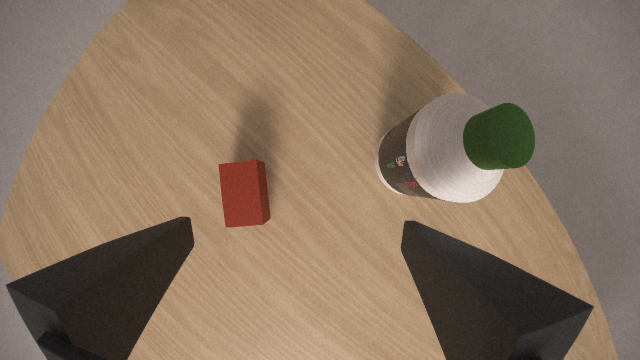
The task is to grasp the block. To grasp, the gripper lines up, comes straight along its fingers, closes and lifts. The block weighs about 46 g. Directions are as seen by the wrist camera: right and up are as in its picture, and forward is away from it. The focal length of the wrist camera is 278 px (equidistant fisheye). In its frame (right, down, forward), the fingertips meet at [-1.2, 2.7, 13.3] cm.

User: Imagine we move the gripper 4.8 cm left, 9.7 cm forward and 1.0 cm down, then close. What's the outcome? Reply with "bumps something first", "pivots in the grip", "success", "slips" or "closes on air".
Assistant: success

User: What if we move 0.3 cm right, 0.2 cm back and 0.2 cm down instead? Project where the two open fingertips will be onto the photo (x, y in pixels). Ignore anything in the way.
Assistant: [196, 234] and [409, 238]

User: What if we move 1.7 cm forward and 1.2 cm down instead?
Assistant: [205, 245] and [393, 249]

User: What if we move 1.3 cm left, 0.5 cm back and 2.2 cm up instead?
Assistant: [165, 188] and [381, 191]

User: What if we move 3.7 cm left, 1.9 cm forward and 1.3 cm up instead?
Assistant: [154, 201] and [328, 206]

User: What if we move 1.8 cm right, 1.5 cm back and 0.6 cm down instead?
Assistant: [213, 251] and [445, 251]

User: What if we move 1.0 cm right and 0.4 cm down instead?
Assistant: [210, 238] and [420, 240]

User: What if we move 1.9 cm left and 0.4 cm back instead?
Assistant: [159, 230] and [367, 237]
